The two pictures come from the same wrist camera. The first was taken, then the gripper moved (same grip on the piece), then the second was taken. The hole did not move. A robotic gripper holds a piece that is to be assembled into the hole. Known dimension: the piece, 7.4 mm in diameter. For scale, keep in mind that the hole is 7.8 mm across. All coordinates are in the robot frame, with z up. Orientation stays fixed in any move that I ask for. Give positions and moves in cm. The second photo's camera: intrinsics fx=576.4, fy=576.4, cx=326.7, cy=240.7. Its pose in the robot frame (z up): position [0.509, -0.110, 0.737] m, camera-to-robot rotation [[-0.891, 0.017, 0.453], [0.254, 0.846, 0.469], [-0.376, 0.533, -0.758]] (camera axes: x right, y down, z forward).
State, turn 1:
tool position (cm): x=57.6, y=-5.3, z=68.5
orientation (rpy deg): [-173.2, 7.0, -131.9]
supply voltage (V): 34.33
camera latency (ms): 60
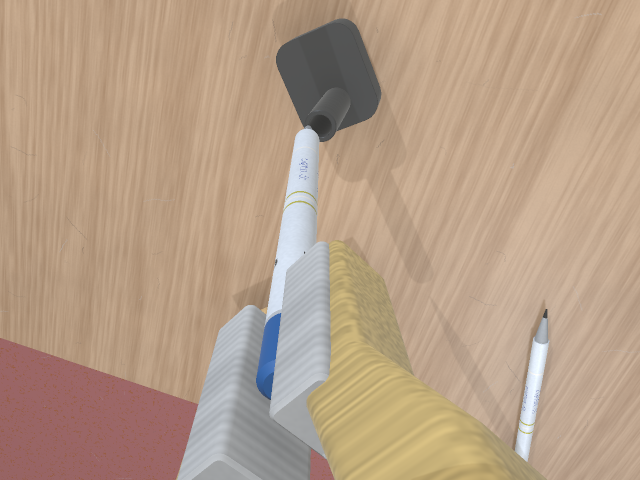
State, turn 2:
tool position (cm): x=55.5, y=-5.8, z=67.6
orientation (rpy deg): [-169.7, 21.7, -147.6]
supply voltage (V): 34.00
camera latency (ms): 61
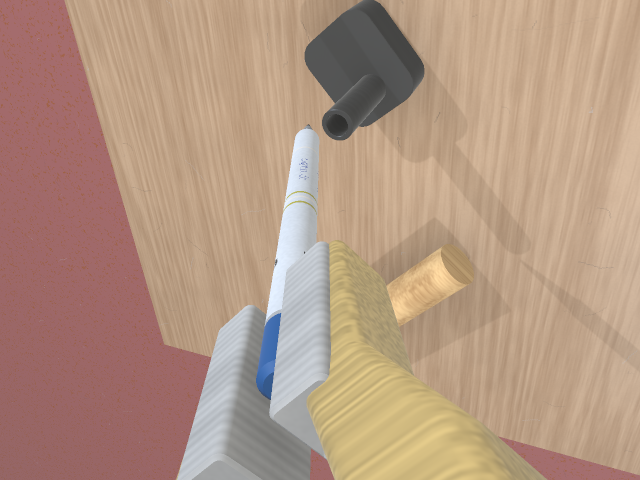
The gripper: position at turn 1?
x=57.6, y=-5.3, z=68.5
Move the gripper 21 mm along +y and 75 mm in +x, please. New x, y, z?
x=63.0, y=-3.7, z=67.6
